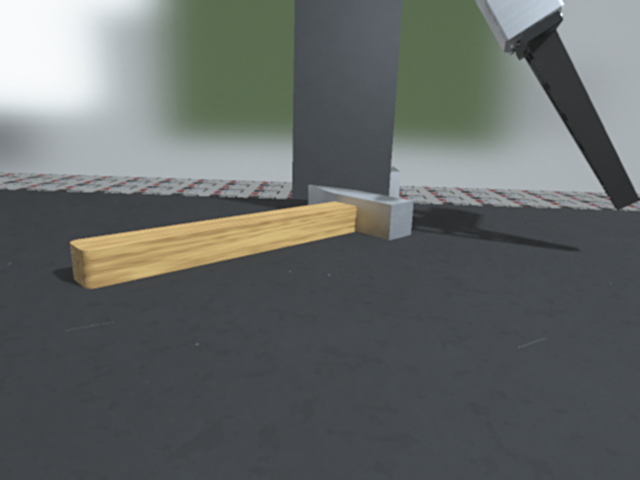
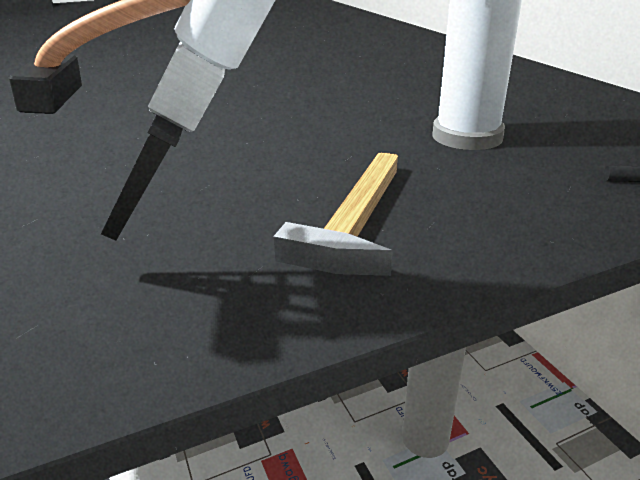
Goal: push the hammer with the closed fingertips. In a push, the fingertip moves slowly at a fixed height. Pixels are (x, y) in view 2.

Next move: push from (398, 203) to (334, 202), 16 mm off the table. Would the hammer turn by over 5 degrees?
Yes.
